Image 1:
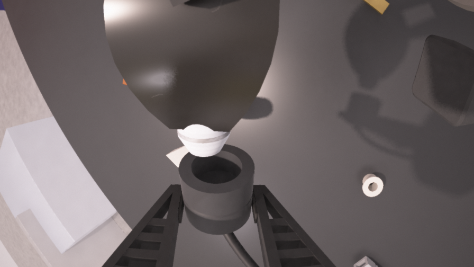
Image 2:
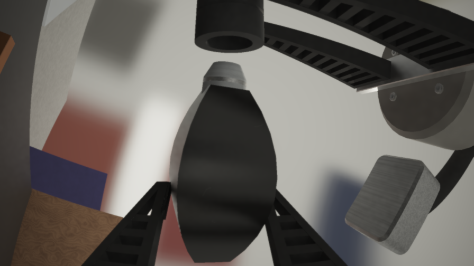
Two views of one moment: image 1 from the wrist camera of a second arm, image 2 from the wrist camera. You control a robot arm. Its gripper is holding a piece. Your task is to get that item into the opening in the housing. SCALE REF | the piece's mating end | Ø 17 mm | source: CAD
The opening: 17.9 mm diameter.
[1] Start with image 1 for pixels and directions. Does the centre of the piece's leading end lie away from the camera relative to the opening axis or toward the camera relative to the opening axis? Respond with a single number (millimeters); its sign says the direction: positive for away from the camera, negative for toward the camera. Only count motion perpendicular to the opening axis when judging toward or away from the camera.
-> 0.4
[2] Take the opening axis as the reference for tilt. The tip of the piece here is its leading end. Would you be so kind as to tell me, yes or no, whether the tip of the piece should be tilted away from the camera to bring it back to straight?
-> Yes
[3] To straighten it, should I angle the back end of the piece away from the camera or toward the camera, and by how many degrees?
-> Toward the camera, 5 degrees
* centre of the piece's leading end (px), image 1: [204, 147]
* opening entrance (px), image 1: [216, 165]
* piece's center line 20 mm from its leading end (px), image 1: [202, 90]
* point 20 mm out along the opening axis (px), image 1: [215, 115]
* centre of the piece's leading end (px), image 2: [226, 65]
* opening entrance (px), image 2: [229, 43]
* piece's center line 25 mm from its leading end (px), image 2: [219, 128]
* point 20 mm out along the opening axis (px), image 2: [228, 94]
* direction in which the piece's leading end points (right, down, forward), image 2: [0.11, -0.99, -0.01]
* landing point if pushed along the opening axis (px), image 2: [227, 46]
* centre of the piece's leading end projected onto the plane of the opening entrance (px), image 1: [206, 165]
